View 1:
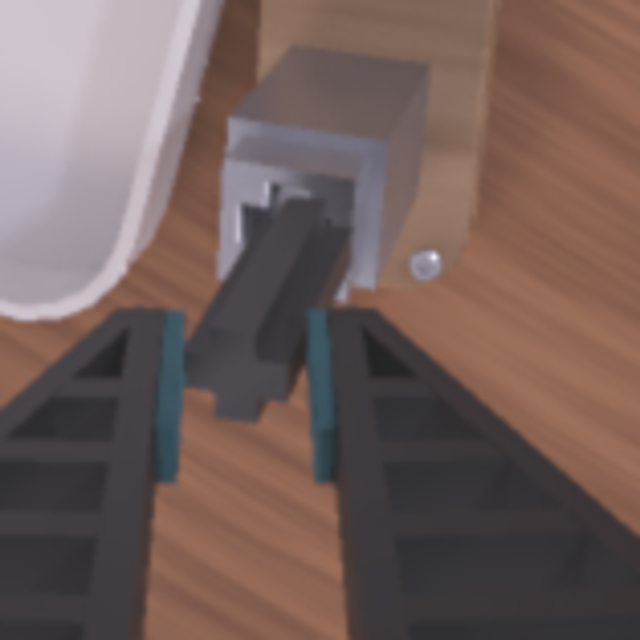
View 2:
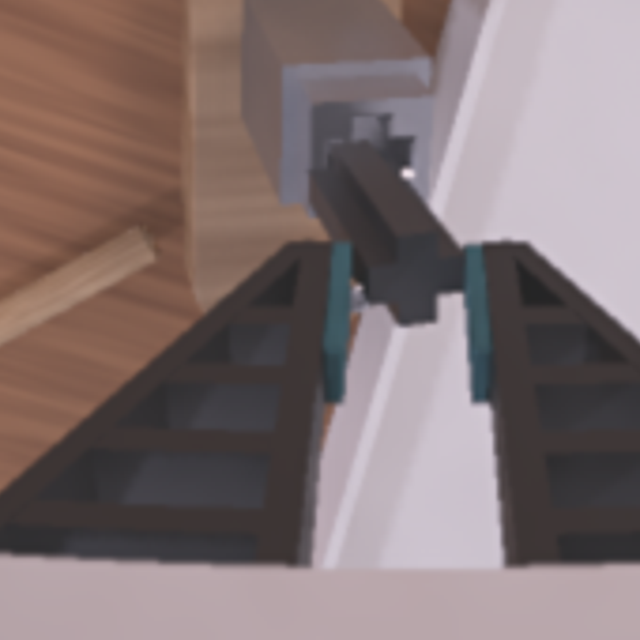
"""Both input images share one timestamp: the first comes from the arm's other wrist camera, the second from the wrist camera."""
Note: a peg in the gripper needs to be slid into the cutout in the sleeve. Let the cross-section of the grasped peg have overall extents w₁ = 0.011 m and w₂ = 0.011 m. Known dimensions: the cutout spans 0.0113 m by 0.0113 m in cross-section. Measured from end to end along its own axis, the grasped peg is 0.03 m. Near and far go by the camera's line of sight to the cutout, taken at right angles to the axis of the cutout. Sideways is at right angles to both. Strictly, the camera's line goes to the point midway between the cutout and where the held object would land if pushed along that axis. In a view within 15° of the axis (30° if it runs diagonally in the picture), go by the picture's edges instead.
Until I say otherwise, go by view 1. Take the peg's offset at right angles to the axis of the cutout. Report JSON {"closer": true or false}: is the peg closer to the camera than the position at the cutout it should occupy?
{"closer": true}
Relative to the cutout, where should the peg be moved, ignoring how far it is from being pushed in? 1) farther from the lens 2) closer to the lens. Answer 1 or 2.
1
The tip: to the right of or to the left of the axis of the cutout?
Right
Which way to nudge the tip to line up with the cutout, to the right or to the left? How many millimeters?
Left, 2.7 mm
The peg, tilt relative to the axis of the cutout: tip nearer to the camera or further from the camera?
Nearer
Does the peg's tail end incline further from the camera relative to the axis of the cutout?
Yes
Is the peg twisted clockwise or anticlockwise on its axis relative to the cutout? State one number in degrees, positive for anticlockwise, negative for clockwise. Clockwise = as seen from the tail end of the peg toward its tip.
3
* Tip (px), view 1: (307, 239)
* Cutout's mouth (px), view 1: (285, 231)
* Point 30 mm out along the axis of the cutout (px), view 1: (211, 346)
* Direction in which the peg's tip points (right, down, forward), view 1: [0.28, -0.41, 0.87]
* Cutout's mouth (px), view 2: (371, 157)
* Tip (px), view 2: (350, 182)
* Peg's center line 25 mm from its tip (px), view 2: (405, 261)
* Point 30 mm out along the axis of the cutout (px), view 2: (439, 266)
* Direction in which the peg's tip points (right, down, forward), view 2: [-0.28, -0.29, 0.92]
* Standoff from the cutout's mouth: 4.0 mm
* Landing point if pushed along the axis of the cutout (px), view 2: (343, 169)
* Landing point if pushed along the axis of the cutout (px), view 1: (315, 225)
